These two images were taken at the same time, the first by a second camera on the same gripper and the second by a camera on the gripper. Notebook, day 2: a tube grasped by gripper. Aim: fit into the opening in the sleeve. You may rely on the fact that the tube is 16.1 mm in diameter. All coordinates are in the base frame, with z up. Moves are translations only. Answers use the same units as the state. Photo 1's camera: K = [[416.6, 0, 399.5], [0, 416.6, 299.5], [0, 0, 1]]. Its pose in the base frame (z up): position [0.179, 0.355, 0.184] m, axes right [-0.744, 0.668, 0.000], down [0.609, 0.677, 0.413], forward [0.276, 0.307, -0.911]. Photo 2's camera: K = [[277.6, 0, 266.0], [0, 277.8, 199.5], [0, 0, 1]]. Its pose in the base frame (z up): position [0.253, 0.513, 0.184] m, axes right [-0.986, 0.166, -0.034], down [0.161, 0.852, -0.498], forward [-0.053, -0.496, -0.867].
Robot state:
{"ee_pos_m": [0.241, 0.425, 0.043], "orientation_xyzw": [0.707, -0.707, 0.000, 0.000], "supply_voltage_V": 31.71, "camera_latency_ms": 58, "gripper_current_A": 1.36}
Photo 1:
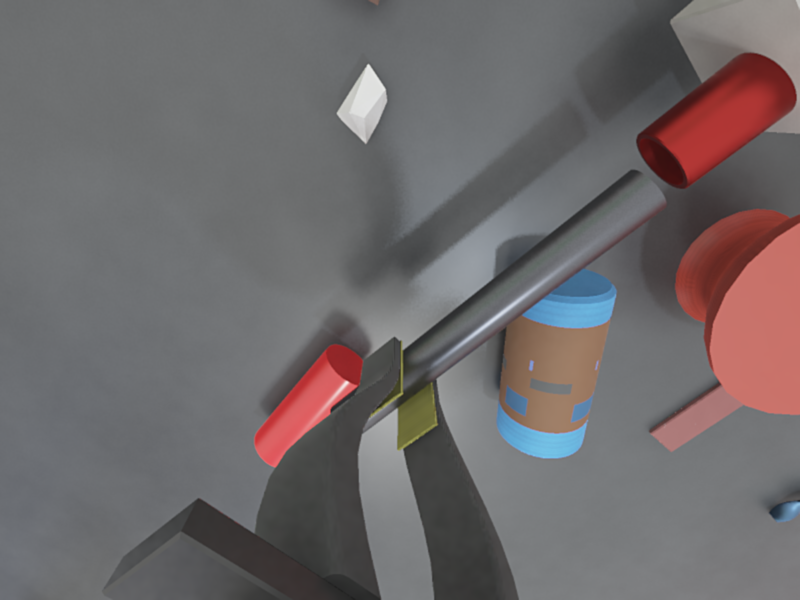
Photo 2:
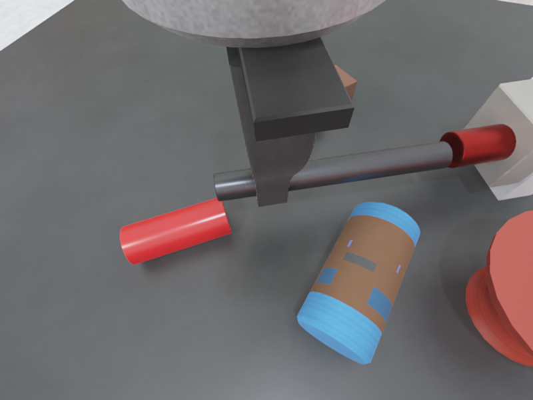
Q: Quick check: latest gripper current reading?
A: 1.36 A
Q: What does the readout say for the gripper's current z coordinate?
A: 0.043 m
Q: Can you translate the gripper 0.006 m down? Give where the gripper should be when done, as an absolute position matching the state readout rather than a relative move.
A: [0.241, 0.425, 0.037]
